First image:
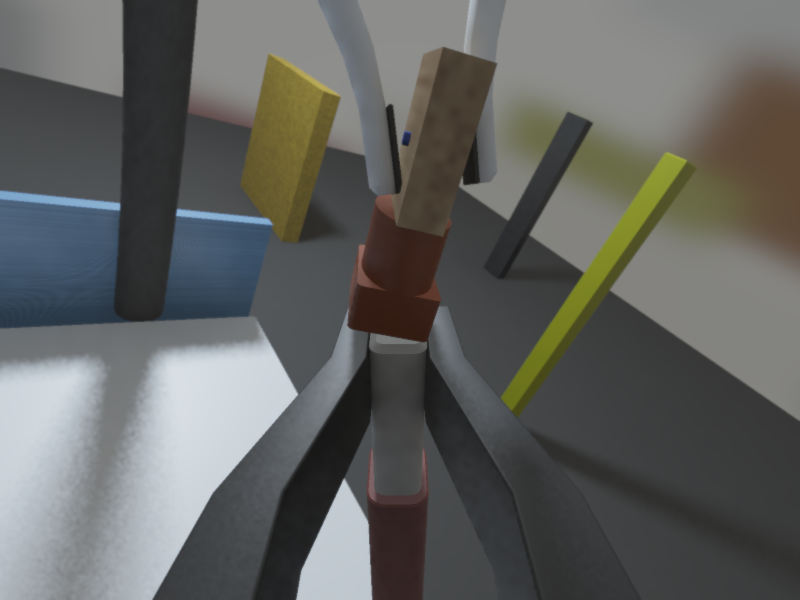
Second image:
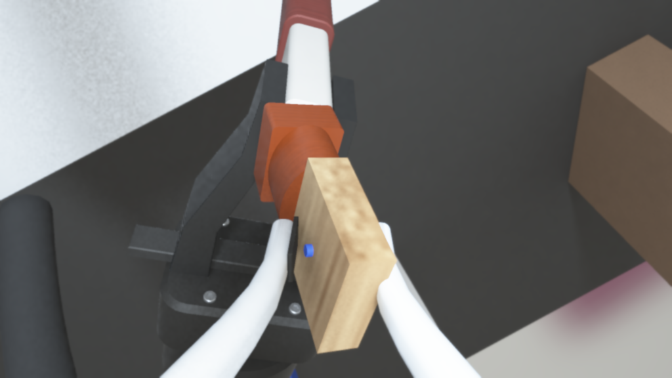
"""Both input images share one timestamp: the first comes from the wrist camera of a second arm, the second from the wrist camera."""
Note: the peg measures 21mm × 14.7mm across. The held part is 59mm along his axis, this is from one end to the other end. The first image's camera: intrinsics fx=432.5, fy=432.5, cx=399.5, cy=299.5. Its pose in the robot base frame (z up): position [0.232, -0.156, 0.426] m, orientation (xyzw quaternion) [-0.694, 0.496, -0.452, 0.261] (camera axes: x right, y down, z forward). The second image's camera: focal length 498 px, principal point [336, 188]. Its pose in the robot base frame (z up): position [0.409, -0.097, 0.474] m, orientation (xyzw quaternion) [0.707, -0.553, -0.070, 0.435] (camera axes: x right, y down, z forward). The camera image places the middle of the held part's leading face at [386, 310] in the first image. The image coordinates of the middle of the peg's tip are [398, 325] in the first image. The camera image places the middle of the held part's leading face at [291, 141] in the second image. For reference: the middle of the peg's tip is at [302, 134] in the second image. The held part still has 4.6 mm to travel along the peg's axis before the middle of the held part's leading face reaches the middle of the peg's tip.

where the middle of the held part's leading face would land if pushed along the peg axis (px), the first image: [386, 325]
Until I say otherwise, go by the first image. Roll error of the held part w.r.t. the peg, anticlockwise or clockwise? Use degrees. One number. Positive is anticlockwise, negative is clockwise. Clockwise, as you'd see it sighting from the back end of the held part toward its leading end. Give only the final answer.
3
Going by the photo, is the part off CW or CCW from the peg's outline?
It's off 3° CCW.
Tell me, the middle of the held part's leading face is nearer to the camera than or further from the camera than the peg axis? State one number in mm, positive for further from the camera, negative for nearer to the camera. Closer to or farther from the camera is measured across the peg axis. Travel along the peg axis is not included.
0.1
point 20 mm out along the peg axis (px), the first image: [398, 255]
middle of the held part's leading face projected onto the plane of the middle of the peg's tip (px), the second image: [292, 132]
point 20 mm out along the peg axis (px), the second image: [301, 177]
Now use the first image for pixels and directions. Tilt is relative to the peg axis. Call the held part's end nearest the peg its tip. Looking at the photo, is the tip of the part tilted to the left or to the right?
To the left.
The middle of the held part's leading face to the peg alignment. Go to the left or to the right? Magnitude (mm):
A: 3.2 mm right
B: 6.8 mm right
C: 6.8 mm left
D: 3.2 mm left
A
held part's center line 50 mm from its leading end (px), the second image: [341, 275]
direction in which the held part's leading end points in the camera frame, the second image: [-0.28, -0.66, 0.70]
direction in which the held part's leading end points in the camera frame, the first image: [-0.25, 0.87, 0.43]
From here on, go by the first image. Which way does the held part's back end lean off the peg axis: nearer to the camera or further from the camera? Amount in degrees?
further, 2°
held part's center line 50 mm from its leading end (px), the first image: [441, 107]
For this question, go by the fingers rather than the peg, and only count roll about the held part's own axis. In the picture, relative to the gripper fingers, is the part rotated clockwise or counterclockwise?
It's rotated clockwise.
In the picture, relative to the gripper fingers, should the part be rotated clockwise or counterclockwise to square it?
It should be rotated counterclockwise.
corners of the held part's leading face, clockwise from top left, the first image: [350, 281], [417, 295], [427, 344], [346, 329]
